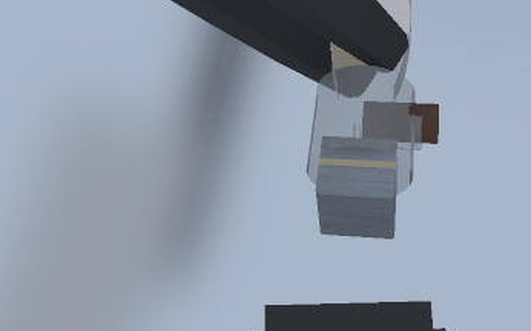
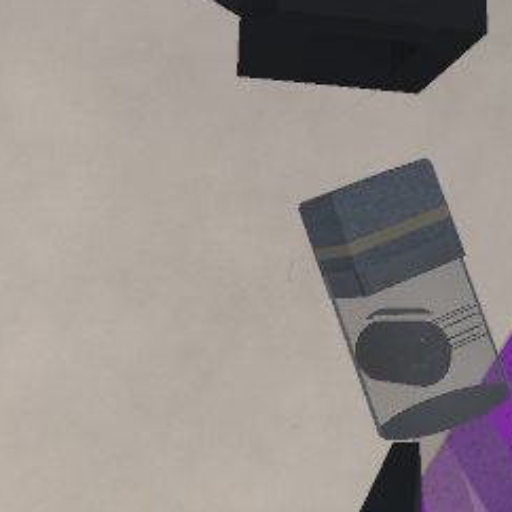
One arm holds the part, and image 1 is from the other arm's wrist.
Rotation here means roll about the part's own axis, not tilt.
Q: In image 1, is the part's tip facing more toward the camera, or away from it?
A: toward
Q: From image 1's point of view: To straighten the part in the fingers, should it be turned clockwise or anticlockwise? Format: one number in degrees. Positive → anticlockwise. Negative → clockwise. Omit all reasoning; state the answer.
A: -26
